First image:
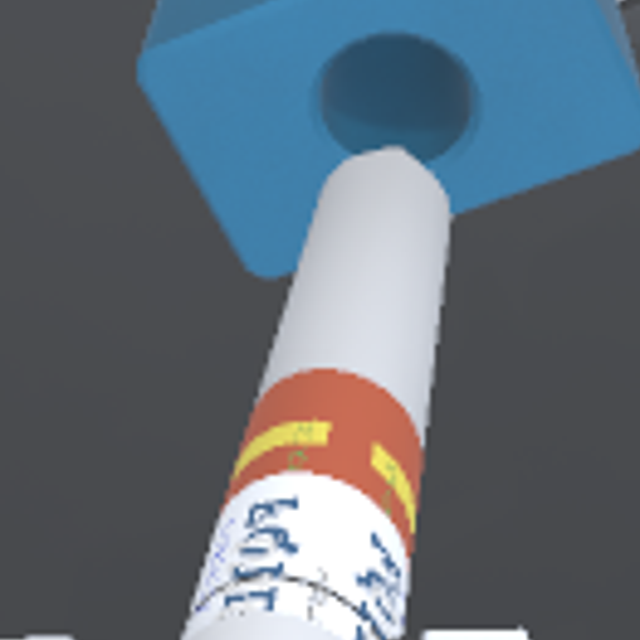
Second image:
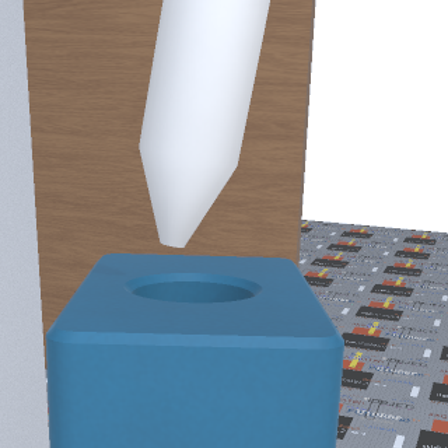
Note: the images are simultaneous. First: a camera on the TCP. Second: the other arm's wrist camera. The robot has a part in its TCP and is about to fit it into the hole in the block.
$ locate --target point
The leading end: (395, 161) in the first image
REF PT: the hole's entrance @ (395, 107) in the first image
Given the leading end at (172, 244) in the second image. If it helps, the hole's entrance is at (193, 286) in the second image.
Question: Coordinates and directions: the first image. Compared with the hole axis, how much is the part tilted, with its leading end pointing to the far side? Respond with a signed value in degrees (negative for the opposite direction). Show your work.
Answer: If it were straight, the part would be seen about 33° from end-on
It's seen about 26° from end-on
Its rear end leans 33 - 26 = 7° to the near side, so its leading end points to the far side
Final answer: 7
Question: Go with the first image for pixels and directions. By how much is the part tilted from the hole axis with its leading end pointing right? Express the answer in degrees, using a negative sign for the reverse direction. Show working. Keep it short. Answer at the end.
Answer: Leading end at (395, 161)
50 mm back along its center line: (339, 421)
If it were straight, that would be at (395, 494)
The difference has a component of 55.1 px left
At about 11.82 px/mm, that's 55.1 / 11.82 = 4.7 mm
Its rear end leans asin(4.7 / 50) = 5° that way, so its leading end points right
Final answer: 5
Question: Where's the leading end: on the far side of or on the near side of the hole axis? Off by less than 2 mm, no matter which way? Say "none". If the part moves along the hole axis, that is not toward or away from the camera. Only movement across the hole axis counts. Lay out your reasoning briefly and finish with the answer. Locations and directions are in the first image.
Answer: The first image: leading end at (395, 161), hole at (395, 107)
The second image: leading end at (172, 244), hole at (193, 286)
Let g be the gap along the axis, d the offset away from the first image's camera, and s the offset to the right in the first image
s ≈ 0.1 mm
In the first image it looks 6.2 mm out along the axis: 0.52 g + 0.85 d = 6.2
In the second image it looks 6.1 mm out along the axis: 0.98 g + 0.09 d - 0.19 s = 6.1
Solving: g = 5.9 mm, d = 3.7 mm
Final answer: Far side
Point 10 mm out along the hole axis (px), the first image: (395, 154)
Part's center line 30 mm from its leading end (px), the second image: (211, 31)
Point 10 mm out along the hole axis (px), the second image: (194, 219)
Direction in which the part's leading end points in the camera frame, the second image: [-0.19, 0.95, 0.26]
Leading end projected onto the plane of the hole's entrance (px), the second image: (171, 284)
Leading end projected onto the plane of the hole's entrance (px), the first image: (395, 133)
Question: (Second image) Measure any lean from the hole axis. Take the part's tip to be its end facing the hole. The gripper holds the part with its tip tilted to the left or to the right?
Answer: The tip is tilted to the left.
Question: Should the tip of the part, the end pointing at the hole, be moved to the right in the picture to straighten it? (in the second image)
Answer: Yes
